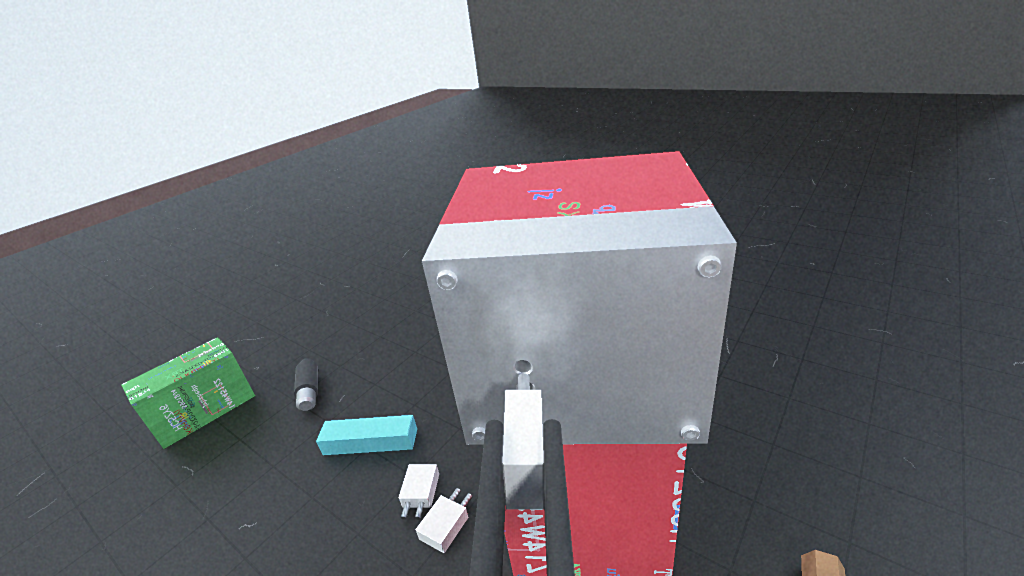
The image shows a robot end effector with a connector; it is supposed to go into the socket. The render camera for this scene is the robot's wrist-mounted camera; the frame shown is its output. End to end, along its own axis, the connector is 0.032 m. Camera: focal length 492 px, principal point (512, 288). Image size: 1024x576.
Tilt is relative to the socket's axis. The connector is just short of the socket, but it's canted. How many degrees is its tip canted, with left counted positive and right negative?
+4°
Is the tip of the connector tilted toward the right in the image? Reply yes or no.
no
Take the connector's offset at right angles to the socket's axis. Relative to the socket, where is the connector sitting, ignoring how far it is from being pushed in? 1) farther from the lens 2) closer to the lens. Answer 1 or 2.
1
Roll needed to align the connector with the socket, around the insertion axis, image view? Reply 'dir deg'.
ccw 4
